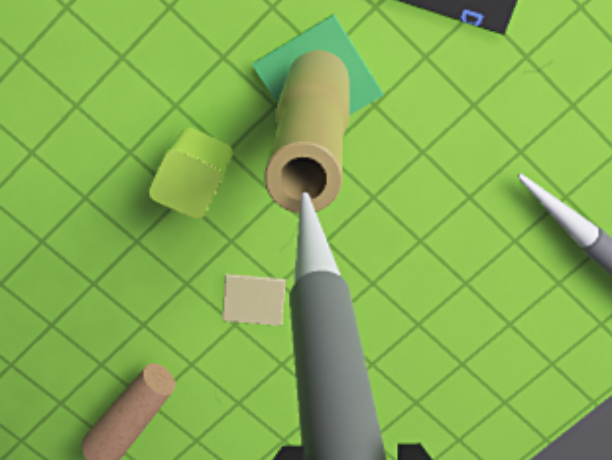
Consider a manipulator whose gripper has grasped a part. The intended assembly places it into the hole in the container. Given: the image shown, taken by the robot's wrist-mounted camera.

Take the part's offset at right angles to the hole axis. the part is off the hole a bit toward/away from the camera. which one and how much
away, 3.0 mm
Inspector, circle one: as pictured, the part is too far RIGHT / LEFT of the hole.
Right
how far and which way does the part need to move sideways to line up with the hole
0.8 mm left
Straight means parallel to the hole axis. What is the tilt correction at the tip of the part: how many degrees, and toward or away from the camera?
3.4° away from the camera
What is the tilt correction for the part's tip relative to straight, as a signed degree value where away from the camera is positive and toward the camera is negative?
+3.4°
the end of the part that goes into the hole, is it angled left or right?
left
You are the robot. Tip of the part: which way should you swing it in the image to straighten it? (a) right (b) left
a
